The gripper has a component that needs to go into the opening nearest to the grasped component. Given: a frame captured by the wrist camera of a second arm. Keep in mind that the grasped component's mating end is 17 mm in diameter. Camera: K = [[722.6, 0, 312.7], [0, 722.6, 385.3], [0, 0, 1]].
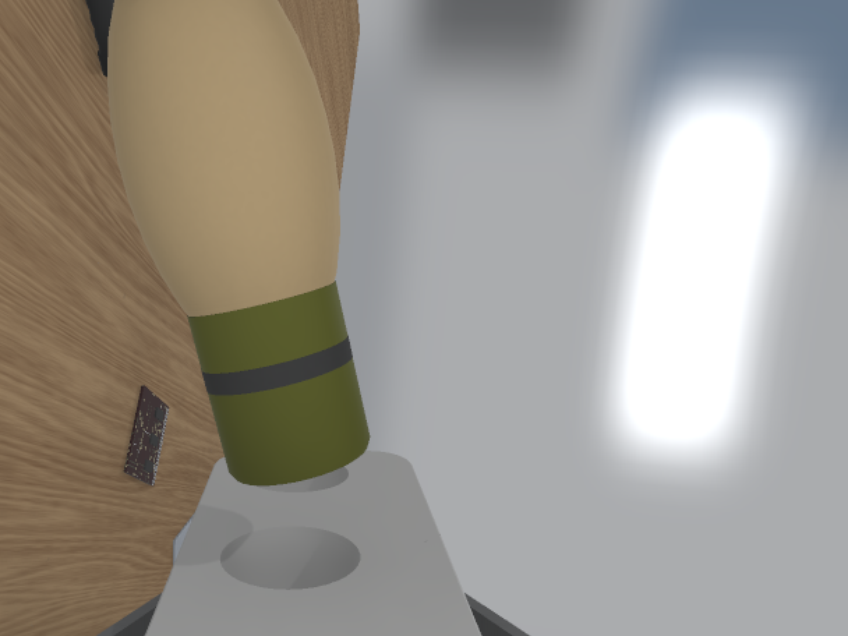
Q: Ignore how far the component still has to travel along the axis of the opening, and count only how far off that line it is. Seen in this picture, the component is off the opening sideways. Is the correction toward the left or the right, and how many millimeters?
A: Toward the left, 1 mm
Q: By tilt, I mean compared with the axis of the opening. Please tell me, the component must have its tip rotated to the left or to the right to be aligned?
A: To the left.
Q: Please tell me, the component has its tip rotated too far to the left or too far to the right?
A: Too far to the right.
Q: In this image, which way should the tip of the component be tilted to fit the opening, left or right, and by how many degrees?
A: Left, 13 degrees
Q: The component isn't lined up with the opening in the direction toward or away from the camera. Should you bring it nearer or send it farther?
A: Farther
